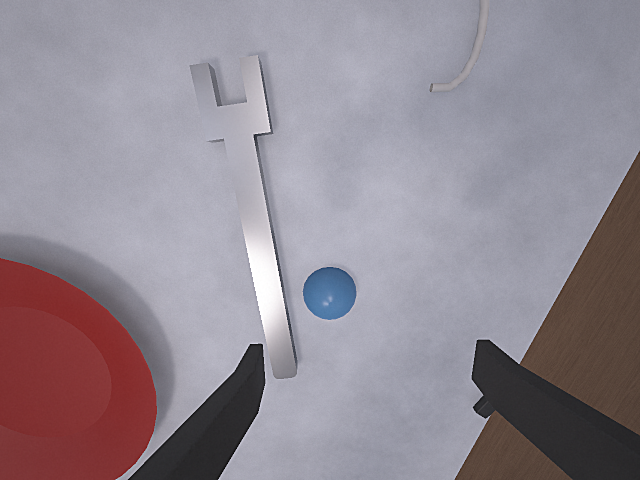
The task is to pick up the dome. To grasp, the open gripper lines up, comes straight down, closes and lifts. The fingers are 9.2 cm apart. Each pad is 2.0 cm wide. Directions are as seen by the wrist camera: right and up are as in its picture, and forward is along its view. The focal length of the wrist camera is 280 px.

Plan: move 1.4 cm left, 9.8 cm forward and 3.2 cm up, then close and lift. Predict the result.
The fingers miss it, and close on air.
